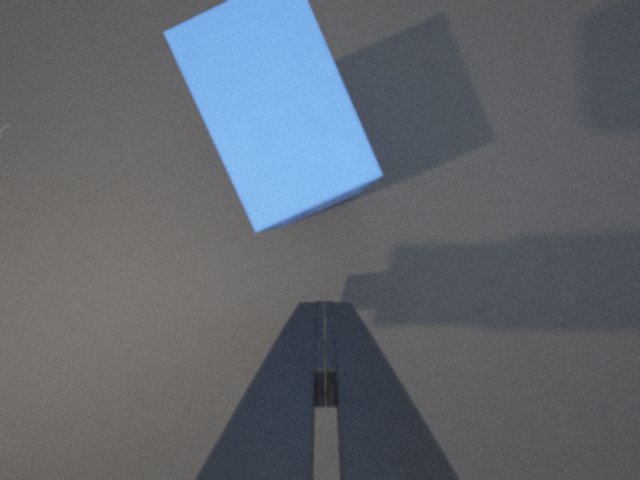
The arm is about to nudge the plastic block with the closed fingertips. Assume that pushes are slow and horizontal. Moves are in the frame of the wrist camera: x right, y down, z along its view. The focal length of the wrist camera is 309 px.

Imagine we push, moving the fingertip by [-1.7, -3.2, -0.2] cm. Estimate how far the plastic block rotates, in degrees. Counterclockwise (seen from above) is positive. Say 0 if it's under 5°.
-21

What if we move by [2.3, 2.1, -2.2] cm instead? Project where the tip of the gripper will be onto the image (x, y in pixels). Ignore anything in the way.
[438, 445]

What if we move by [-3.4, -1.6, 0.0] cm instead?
[200, 256]

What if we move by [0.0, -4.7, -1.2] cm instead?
[325, 127]

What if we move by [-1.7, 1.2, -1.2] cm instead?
[253, 377]

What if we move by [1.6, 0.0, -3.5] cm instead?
[425, 370]

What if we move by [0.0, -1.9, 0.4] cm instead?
[324, 246]

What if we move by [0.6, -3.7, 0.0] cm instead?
[345, 181]
